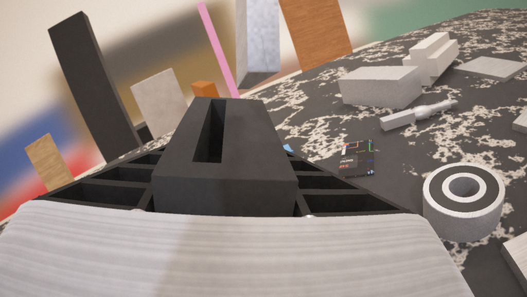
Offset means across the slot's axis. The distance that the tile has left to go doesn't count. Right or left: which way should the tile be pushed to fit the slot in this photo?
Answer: It should be pushed to the left.

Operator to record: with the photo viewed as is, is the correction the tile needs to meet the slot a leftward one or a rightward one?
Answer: Leftward

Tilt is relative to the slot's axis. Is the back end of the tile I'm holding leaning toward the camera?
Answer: No.

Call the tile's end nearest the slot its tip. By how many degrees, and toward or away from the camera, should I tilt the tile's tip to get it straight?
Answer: 13 degrees, away from the camera.

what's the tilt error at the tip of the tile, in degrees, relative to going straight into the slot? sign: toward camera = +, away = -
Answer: +13°

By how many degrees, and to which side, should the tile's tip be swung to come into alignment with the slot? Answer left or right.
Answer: 5 degrees, left

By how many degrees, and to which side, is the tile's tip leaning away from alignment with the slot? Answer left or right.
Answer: 5 degrees, right

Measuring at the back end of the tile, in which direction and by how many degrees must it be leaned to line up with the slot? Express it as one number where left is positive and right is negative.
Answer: -5°

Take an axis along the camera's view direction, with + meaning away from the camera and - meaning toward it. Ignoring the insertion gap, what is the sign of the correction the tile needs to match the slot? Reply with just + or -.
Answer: +

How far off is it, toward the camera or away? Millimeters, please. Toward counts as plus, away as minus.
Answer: +19.1 mm
